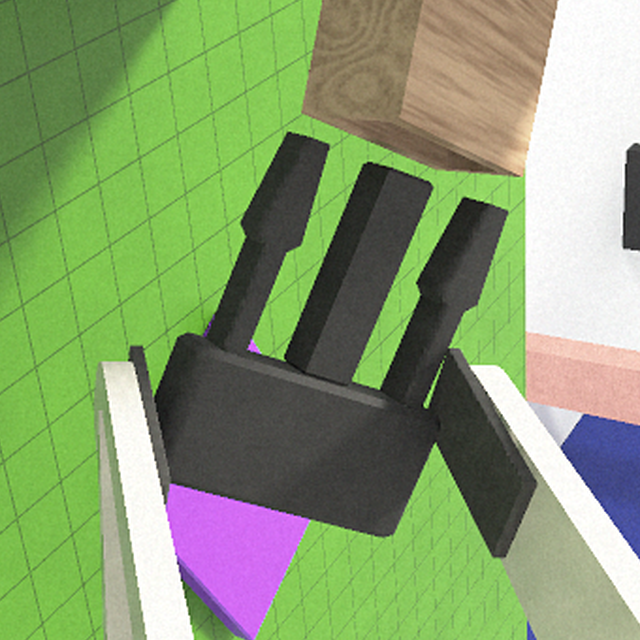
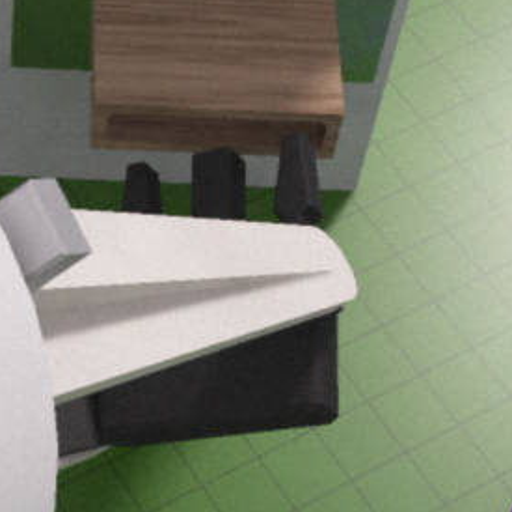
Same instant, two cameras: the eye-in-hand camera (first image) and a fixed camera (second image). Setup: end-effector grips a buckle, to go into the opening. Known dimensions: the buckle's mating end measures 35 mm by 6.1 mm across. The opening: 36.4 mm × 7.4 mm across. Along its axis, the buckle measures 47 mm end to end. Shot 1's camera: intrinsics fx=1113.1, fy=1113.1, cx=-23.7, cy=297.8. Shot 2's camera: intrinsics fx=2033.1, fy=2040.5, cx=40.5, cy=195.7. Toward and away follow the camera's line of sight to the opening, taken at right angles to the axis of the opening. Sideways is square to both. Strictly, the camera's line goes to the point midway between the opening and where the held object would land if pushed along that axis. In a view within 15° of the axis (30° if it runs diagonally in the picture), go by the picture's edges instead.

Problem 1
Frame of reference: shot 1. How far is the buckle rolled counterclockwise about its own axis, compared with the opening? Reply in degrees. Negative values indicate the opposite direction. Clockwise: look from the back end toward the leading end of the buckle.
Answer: 31
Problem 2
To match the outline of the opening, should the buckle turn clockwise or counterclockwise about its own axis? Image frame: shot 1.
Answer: Clockwise
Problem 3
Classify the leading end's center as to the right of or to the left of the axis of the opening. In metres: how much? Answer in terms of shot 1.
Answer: Left, 0.002 m
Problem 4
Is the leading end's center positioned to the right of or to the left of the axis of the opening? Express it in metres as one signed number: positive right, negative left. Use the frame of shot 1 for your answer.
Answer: -0.002
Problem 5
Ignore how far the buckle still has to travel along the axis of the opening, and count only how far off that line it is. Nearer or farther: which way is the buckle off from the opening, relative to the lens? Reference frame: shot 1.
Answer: Farther
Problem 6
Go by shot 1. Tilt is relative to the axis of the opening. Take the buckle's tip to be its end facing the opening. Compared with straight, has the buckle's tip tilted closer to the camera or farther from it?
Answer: Closer to the camera.
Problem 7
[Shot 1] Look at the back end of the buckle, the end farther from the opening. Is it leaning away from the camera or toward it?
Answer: Away
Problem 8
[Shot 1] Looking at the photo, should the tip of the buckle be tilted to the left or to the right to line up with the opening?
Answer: To the left.
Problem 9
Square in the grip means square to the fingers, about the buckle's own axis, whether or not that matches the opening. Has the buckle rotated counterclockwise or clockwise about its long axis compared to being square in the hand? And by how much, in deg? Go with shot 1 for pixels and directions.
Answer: Clockwise, 12 deg
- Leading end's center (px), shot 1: [399, 171]
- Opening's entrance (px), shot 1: [420, 147]
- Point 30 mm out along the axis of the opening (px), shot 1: [375, 379]
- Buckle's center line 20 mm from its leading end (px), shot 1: [339, 314]
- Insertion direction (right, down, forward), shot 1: [0.17, -0.98, -0.05]
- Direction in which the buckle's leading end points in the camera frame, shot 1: [0.33, -0.93, -0.18]
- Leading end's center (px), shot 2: [219, 156]
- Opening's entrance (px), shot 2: [215, 131]
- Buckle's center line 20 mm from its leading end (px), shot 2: [217, 268]
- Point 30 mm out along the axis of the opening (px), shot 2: [220, 283]
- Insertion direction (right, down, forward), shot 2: [0.02, -0.81, 0.59]
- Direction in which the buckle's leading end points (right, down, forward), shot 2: [0.05, -0.91, 0.41]
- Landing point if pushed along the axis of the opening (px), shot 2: [218, 140]
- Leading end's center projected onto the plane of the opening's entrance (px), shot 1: [404, 147]
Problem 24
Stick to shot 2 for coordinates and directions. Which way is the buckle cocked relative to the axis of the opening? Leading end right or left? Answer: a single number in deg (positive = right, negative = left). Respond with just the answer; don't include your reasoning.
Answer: 3
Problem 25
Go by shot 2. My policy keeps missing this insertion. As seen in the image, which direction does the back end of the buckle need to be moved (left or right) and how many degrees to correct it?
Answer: Right, 3 degrees
